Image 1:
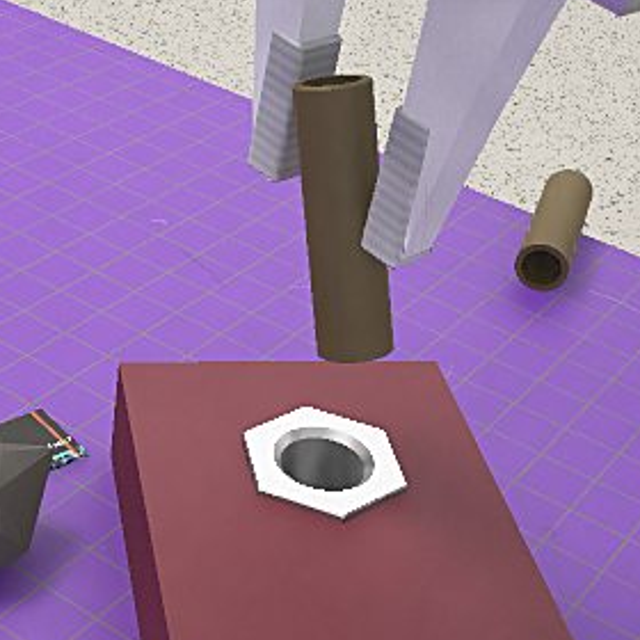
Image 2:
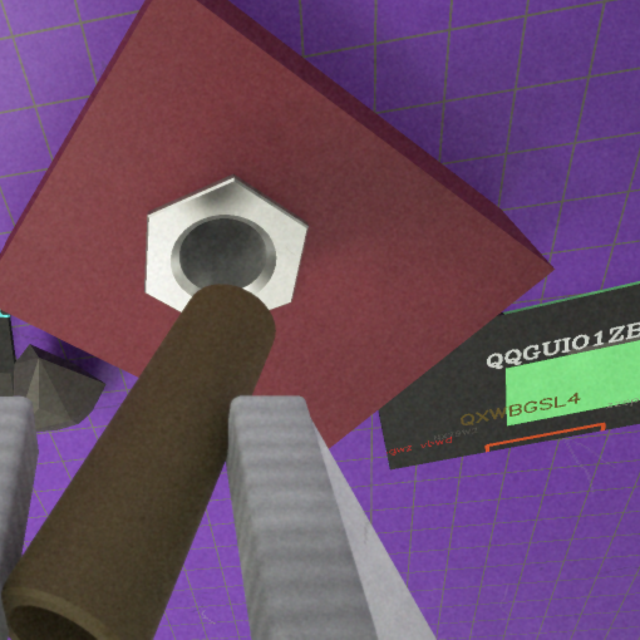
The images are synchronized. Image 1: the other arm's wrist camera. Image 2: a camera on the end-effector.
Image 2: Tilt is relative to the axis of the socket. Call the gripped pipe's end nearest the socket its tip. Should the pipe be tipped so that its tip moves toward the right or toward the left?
Its tip should move toward the left.

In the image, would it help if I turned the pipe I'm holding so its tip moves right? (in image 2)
No

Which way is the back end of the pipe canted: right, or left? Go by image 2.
It's canted left.

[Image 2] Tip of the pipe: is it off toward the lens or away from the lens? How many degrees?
Away from the lens, 4°

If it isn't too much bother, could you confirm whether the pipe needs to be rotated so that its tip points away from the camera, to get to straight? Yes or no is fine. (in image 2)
No

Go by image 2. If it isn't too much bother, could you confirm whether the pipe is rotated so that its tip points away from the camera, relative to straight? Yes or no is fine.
Yes

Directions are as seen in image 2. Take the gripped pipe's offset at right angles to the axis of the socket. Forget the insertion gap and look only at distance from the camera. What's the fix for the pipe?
Move it away from the camera.

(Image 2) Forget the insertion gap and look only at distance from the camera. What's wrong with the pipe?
Too close to the camera.

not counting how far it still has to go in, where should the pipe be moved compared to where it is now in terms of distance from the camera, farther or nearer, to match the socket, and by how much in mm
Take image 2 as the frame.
farther, 3.9 mm
